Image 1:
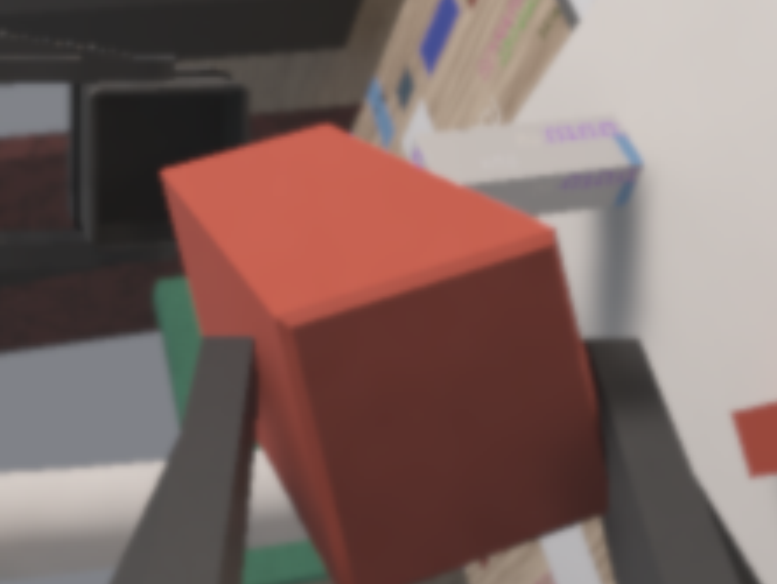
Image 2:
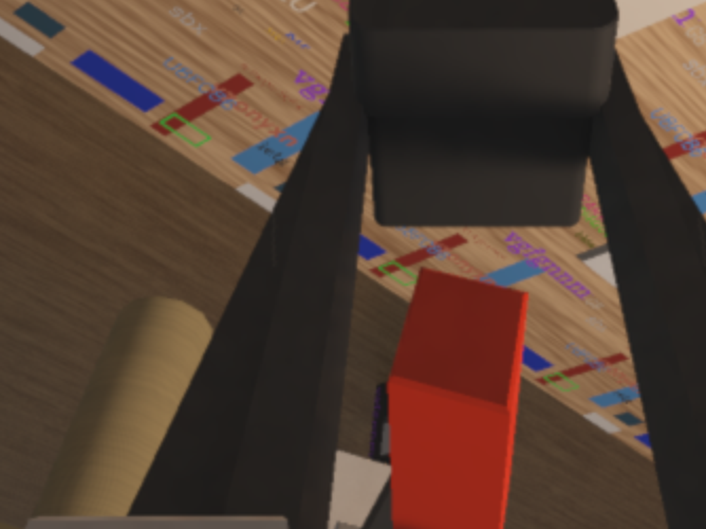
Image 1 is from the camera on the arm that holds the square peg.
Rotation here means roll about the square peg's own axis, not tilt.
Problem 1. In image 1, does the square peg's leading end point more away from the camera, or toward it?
Away
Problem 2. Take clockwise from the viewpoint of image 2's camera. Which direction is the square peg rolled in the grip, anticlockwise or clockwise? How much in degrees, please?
Clockwise, 14°
